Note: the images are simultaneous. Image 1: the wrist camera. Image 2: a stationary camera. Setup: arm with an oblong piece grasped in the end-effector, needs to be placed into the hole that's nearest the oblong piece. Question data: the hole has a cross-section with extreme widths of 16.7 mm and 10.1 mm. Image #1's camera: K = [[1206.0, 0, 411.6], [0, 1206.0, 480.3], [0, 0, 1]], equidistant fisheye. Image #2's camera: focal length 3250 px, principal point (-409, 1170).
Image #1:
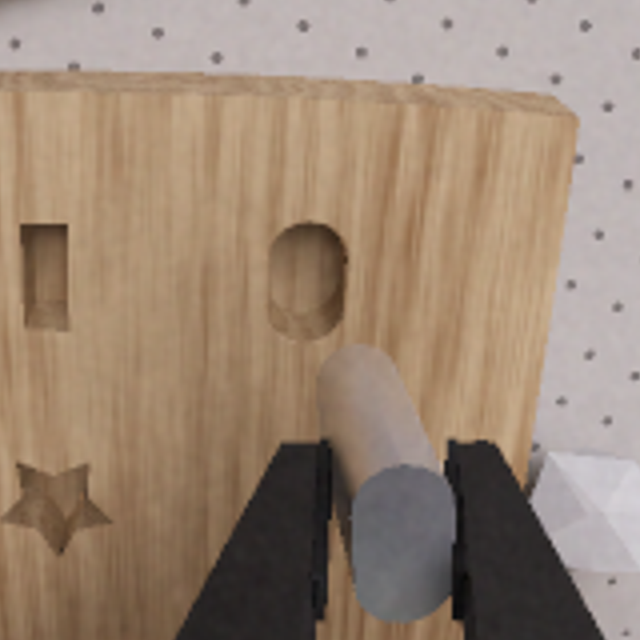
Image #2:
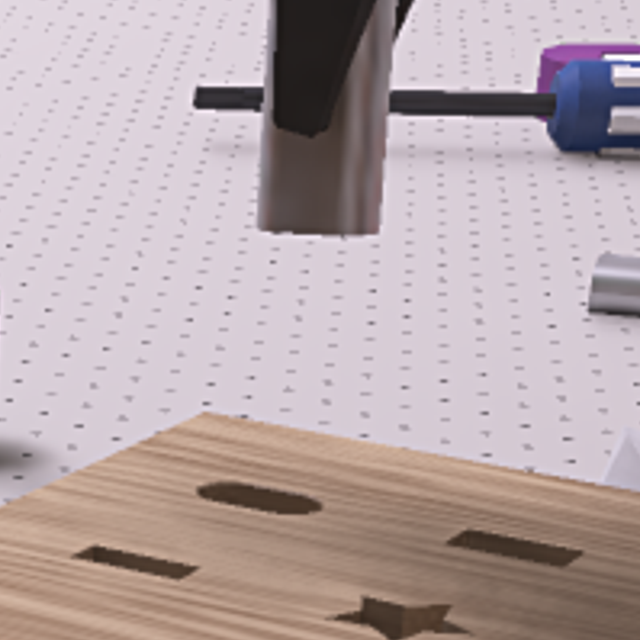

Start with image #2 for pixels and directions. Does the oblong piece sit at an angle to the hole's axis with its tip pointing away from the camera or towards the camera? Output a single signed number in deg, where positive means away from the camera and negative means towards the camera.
-3
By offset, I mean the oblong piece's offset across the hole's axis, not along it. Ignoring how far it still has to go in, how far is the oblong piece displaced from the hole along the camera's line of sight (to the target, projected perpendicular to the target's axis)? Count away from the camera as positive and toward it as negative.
+3 mm
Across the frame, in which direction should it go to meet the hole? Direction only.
left
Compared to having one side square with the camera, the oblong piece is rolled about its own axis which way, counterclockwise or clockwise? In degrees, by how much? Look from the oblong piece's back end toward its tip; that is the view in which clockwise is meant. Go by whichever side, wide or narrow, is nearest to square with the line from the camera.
18° clockwise
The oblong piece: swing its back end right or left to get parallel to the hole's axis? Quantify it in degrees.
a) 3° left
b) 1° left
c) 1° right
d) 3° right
d
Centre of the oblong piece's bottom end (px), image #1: (358, 412)
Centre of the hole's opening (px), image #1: (306, 284)
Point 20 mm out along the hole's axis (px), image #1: (316, 344)
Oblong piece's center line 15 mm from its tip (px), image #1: (379, 473)
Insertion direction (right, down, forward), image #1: [-0.13, -0.50, 0.86]
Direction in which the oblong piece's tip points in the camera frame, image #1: [-0.17, -0.44, 0.88]
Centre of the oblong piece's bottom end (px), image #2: (317, 229)
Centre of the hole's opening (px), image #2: (260, 497)
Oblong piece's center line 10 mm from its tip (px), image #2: (322, 145)
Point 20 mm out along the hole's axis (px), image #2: (278, 341)
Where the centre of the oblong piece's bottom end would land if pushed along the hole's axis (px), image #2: (286, 493)
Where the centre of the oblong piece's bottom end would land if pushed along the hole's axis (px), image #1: (334, 298)
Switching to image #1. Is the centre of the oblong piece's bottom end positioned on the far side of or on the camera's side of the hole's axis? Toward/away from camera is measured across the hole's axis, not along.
Far side
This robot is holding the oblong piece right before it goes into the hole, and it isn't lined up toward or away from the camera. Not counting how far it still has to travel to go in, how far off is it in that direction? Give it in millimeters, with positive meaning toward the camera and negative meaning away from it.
-3 mm
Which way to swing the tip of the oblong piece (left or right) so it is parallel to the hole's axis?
Right
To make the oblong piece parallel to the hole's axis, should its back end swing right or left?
Left
